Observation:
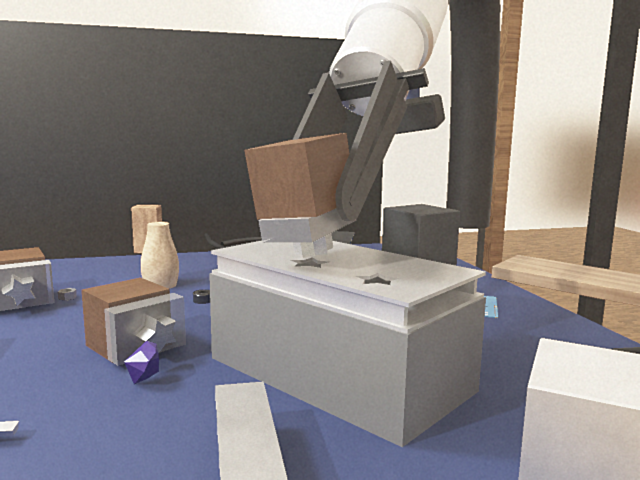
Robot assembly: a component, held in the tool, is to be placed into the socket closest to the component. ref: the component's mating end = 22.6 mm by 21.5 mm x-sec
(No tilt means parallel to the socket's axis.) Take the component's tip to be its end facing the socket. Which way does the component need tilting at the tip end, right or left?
Left

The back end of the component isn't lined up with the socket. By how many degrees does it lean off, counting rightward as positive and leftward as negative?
-10°

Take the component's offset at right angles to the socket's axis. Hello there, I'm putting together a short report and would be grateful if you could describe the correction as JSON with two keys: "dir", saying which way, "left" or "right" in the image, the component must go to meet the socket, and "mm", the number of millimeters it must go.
{"dir": "left", "mm": 3}

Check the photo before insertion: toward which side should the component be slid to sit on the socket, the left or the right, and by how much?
The left, 3 mm
